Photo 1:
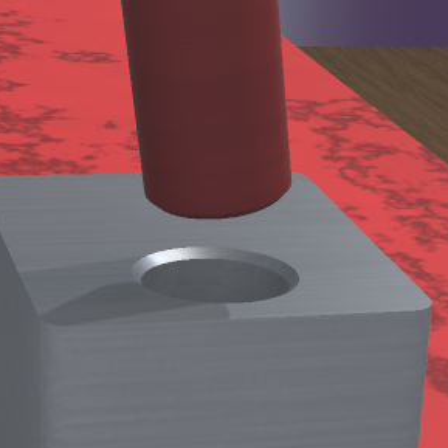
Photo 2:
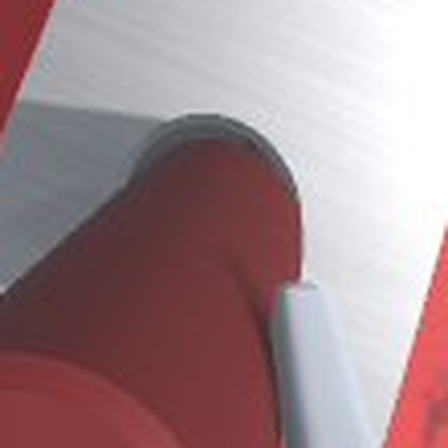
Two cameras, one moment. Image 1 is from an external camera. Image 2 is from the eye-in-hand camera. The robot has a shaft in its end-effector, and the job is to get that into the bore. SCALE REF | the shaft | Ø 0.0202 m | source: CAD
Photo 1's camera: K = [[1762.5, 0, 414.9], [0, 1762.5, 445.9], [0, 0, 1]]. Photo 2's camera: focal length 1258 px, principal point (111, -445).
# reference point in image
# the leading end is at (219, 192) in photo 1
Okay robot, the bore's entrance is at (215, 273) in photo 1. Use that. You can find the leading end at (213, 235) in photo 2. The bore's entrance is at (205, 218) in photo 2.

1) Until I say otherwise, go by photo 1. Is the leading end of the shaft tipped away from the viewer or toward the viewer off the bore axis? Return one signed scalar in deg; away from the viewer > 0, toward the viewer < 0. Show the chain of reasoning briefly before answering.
If it were straight, the shaft would be seen about 73° from end-on
It's seen about 67° from end-on
Its tail end leans 73 - 67 = 6° toward the viewer, so its leading end points away from the viewer
Final answer: 6

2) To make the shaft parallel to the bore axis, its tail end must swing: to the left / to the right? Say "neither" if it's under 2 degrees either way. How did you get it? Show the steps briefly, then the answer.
Leading end at (219, 192)
20 mm back along its center line: (205, 51)
If it were straight, that would be at (224, 47)
The difference has a component of 19.5 px to the left
At about 7.65 px/mm, that's 19.5 / 7.65 = 2.5 mm
Its tail end leans asin(2.5 / 20) = 7° that way, so its leading end points to the right
Final answer: right

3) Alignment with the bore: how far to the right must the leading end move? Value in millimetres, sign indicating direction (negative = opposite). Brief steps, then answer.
Leading end at (219, 192), bore at (215, 273)
Gap along the axis ≈ 11.7 mm
Pushed straight in, it lands at (215, 273)
Its miss has a component of 0.0 px to the right
Scale that way ≈ 7.2 px/mm
Offset = 0.0 / 7.2 = 0.0 mm
Final answer: 0.0
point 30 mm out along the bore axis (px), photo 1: (224, 60)
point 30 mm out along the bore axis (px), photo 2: (227, 266)
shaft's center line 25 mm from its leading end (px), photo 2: (189, 281)
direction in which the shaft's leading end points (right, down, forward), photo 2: [0.16, 0.33, 0.93]
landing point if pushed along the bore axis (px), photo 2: (205, 218)

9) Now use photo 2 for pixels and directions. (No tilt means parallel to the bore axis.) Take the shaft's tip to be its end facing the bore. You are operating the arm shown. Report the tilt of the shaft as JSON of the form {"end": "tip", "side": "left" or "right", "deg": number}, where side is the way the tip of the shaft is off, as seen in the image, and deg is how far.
{"end": "tip", "side": "right", "deg": 9}

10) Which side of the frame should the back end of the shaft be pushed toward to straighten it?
Right
